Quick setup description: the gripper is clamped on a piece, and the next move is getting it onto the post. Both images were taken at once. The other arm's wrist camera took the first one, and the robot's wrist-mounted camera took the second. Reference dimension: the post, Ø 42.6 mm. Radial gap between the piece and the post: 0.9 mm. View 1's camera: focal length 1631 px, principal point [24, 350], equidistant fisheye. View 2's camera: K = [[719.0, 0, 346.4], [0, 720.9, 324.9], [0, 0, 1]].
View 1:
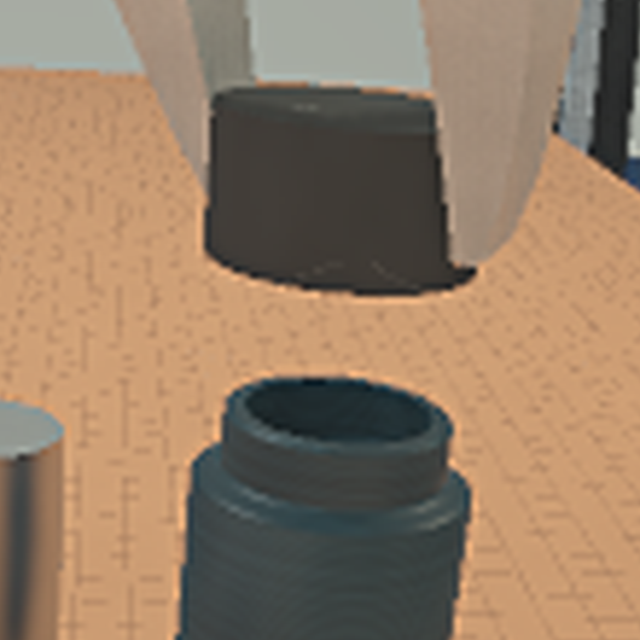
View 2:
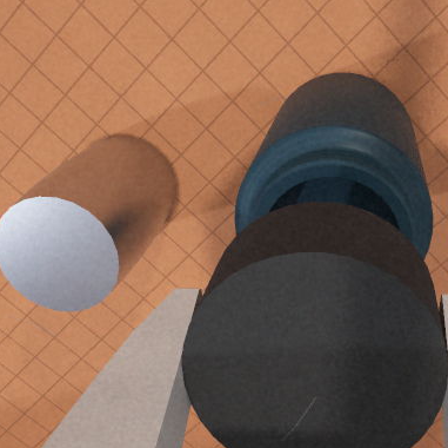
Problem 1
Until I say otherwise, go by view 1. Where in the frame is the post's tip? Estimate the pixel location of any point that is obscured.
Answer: [339, 410]
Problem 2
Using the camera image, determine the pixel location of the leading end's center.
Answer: [340, 258]
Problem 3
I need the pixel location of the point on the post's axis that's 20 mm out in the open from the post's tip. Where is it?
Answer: [349, 305]
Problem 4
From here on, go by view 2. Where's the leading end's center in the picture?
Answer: [322, 309]
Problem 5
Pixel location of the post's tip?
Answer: [331, 244]
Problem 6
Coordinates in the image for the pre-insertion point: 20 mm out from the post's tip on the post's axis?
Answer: [327, 277]
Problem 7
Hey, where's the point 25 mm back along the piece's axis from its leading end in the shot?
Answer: [315, 370]
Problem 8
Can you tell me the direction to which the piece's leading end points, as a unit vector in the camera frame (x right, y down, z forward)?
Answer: [0.03, -0.47, 0.88]
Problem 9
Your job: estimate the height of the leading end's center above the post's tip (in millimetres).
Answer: 29 mm
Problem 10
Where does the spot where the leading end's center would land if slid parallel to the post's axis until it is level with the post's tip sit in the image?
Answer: [329, 258]
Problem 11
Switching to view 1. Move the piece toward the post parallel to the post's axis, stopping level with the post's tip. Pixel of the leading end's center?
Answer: [325, 413]
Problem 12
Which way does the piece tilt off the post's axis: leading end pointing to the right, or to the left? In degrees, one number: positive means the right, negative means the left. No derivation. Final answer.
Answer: 0
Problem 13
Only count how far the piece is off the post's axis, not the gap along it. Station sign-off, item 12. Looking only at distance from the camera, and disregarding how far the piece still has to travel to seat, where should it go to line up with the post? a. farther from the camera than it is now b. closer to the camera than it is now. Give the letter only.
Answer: a
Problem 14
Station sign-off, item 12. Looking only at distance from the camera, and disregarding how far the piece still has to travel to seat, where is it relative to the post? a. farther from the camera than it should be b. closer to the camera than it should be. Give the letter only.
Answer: b
